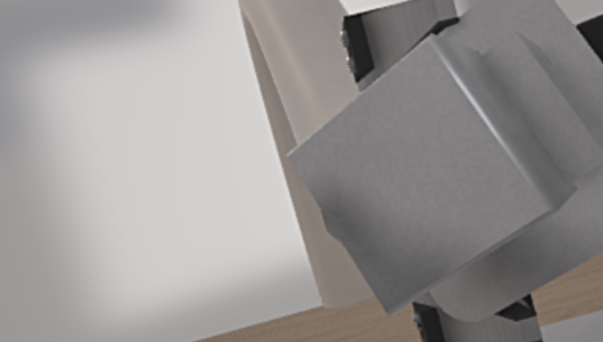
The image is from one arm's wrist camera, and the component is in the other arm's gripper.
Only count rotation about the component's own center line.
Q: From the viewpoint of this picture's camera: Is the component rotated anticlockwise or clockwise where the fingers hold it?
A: anticlockwise
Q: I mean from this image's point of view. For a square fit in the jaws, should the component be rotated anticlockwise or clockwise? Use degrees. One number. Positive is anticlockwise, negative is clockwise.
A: -20
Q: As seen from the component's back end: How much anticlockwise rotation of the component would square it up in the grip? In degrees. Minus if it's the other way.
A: 20
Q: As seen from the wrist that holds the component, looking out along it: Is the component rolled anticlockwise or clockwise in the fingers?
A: clockwise
